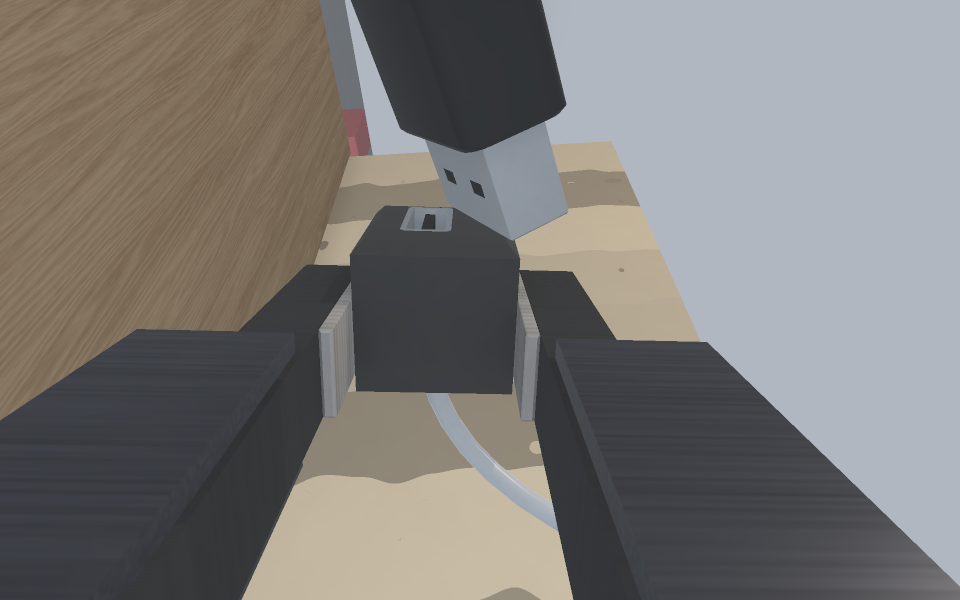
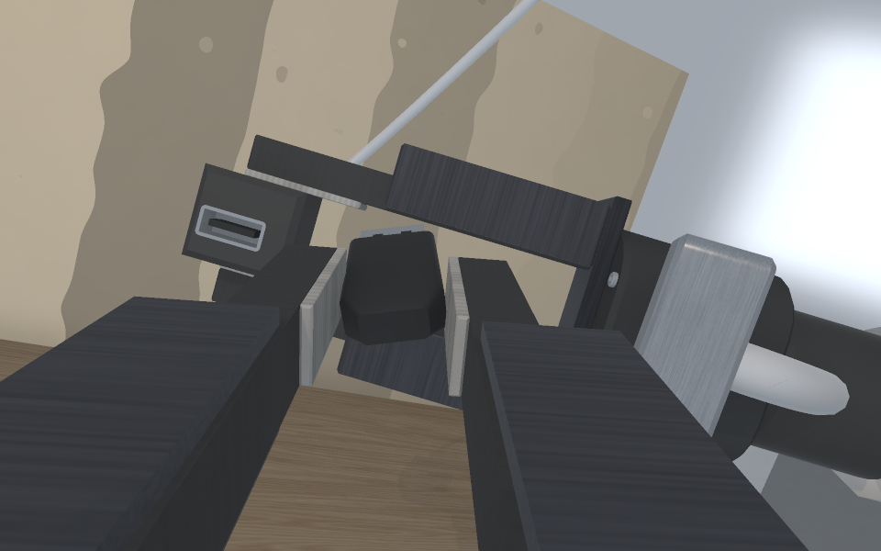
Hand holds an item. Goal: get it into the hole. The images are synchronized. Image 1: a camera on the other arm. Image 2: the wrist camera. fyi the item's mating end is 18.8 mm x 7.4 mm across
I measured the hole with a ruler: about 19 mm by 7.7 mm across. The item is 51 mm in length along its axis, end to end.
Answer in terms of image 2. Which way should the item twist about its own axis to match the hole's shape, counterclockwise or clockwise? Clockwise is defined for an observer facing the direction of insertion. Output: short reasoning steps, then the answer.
Across its tip, its midline runs from [362, 241] to [424, 235]
Matched to the hole, that would run from [363, 230] to [423, 246]
So it's rolled about 23° counterclockwise
So: Clockwise
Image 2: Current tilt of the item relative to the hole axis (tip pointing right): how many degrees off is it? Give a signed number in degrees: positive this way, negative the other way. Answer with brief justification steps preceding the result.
Tip at [393, 238]
50 mm back along its center line: [394, 325]
If it were straight, that would be at [382, 242]
The difference has a component of 10.5 px right
At about 4.65 px/mm, that's 10.5 / 4.65 = 2.3 mm
Its back end leans asin(2.3 / 50) = 3° that way, so its tip points left
So: -3
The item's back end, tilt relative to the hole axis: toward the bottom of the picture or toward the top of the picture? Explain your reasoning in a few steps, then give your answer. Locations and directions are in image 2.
Tip at [393, 238]
50 mm back along its center line: [394, 325]
If it were straight, that would be at [382, 242]
The difference has a component of 85.1 px toward the bottom of the picture
At about 4.62 px/mm, that's 85.1 / 4.62 = 18.4 mm
Its back end leans asin(18.4 / 50) = 22° that way, so its tip points toward the top of the picture
So: Down
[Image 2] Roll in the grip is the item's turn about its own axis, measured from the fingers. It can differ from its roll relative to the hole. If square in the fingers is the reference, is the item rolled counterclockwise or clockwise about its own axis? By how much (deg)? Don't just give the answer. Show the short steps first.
Across its tip, its midline runs from [362, 241] to [424, 235]
Square in the fingers, that would run from [362, 237] to [424, 240]
So it's rolled about 10° counterclockwise
So: Counterclockwise, 10°
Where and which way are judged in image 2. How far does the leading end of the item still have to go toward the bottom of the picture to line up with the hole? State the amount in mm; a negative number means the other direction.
-3.1
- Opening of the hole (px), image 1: [428, 218]
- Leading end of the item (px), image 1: [503, 209]
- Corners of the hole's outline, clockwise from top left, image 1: [413, 208], [448, 209], [445, 230], [405, 229]
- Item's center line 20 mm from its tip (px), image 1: [449, 39]
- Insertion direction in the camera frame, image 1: [-0.03, 0.93, 0.36]
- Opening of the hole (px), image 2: [230, 228]
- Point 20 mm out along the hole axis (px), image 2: [206, 228]
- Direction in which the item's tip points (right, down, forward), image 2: [-0.08, -0.44, 0.89]
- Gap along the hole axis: 13.6 mm
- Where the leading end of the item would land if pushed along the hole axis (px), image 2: [395, 237]
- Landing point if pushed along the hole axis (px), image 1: [498, 312]
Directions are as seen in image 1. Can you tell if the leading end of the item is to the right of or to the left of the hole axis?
Right
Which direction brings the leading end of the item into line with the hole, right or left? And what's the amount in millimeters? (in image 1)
Left, 11.5 mm
